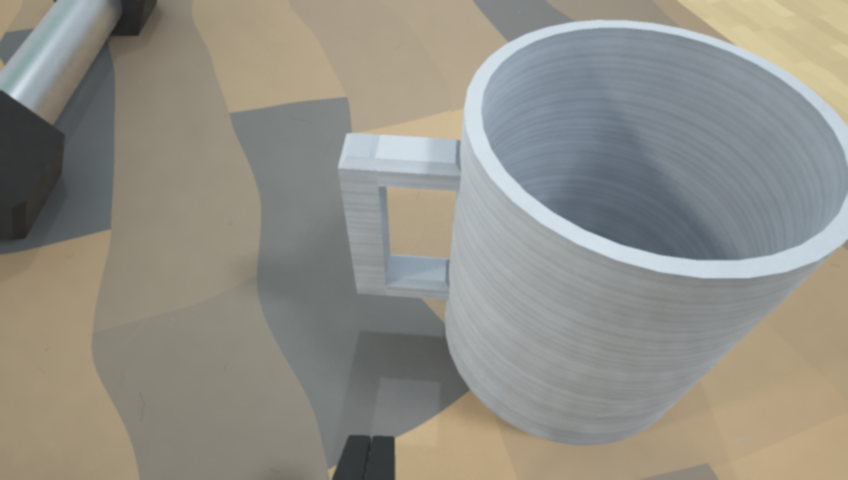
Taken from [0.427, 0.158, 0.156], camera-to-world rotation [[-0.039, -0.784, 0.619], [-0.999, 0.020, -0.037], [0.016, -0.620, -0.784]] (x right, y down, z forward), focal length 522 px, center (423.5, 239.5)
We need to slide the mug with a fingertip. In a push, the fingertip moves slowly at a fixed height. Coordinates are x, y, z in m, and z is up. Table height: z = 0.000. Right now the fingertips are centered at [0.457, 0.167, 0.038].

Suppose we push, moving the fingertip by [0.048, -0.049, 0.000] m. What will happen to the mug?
It slides along with almost no turn.

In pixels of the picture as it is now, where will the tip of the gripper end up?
[555, 279]
